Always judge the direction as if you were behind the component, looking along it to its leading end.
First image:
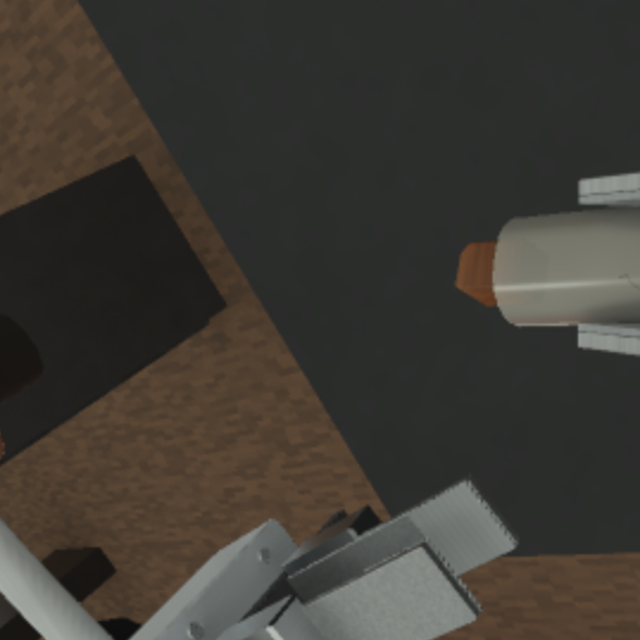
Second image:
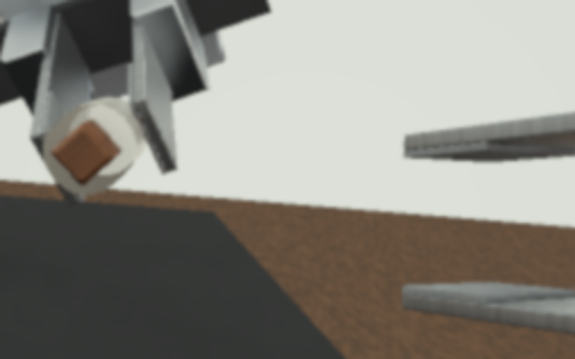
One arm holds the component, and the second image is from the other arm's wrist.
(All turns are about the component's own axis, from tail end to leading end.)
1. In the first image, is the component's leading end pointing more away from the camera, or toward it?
away
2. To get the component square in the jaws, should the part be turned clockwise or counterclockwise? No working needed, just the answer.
counterclockwise
